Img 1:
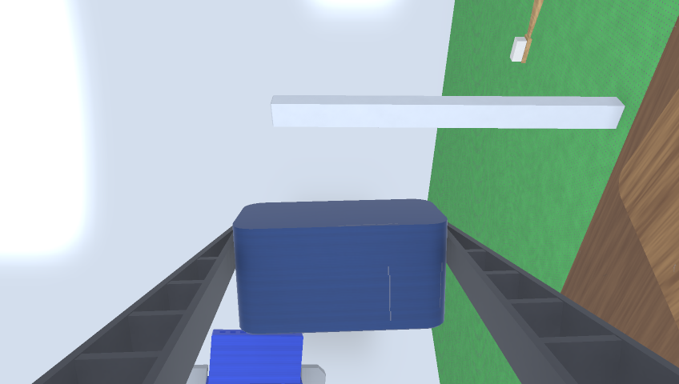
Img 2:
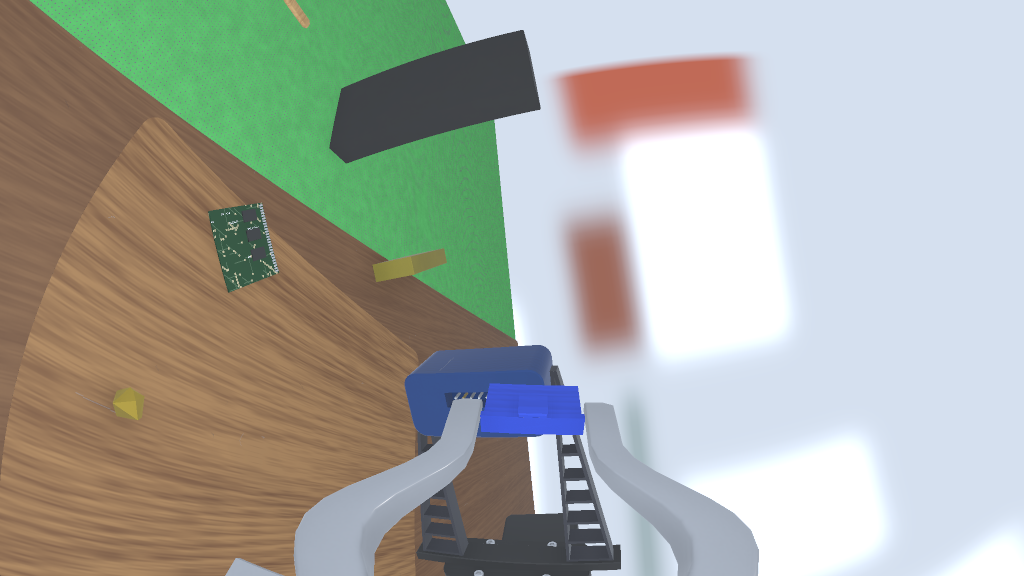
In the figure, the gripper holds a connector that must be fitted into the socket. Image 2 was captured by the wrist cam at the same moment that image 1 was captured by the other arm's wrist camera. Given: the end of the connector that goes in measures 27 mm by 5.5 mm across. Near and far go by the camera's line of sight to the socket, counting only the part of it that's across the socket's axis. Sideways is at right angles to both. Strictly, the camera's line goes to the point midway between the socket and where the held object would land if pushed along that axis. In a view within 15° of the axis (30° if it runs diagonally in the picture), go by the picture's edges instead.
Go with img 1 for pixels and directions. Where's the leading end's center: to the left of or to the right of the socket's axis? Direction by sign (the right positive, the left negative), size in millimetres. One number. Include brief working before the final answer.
Leading end at (258, 332), socket at (328, 304)
Gap along the axis ≈ 12.3 mm
Pushed straight in, it lands at (255, 294)
Its miss has a component of 71.9 px to the left
Scale that way ≈ 3.47 px/mm
Offset = 71.9 / 3.47 = 20.7 mm
Final answer: -20.7
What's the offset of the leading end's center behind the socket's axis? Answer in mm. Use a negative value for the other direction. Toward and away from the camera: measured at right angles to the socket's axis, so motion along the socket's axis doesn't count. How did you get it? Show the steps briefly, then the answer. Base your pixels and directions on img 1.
Img 1: leading end at (258, 332), socket at (328, 304)
Img 2: leading end at (533, 391), socket at (481, 399)
Let g be the gap along the axis, d the offset away from img 1's camera, and s the offset to the right in img 1
s ≈ -20.7 mm
In img 1 it looks 7.5 mm out along the axis: 0.9 g - 0.43 d - 0.04 s = 7.5
In img 2 it looks 12.5 mm across the axis (right is positive): -0.52 d - 0.85 s = 12.5
Solving: g = 12.1 mm, d = 9.8 mm
Final answer: 9.8
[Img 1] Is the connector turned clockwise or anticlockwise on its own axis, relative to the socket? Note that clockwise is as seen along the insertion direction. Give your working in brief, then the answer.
Across its leading end, its midline runs from (212, 331) to (302, 332)
Matched to the socket, that would run from (213, 329) to (302, 335)
So it's rolled about 9° clockwise
Final answer: clockwise
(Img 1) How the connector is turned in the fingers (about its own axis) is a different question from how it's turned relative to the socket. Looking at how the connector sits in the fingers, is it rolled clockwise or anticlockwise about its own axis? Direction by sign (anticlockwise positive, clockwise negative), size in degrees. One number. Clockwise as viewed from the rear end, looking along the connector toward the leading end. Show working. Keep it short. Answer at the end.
Across its leading end, its midline runs from (212, 331) to (302, 332)
Square in the fingers, that would run from (212, 331) to (302, 332)
So it's rolled about 0°
Final answer: 0
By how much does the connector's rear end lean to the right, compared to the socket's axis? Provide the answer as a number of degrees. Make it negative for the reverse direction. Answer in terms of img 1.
-7
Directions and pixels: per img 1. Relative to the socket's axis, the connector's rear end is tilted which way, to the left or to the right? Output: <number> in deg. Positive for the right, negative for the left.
-7
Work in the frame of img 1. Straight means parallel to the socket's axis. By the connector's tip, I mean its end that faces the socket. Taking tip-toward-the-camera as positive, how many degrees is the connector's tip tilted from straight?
-10 degrees
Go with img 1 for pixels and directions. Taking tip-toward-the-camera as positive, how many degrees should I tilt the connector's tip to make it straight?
10 degrees
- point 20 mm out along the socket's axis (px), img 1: (330, 368)
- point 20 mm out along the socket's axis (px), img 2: (465, 427)
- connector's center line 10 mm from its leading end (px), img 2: (532, 411)
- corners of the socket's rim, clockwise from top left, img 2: (444, 392), (518, 390), (520, 406), (447, 407)
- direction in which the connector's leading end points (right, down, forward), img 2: [0.06, -0.35, 0.93]
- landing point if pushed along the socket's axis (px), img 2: (538, 376)
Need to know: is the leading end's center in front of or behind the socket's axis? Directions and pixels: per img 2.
in front
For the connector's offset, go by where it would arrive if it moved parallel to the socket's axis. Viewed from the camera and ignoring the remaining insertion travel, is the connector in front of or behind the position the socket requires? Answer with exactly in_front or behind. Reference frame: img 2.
in_front
